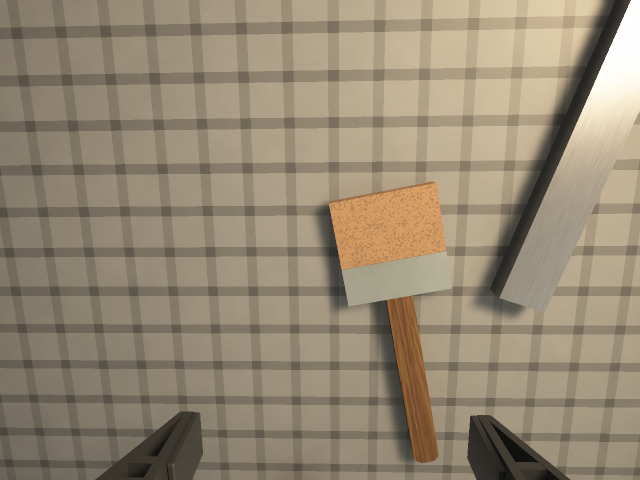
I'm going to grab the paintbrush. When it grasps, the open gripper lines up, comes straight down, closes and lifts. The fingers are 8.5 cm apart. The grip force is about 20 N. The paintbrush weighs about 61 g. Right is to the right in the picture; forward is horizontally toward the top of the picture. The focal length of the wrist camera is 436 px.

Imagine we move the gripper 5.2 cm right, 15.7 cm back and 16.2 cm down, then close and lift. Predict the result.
The fingers miss it, and close on air.
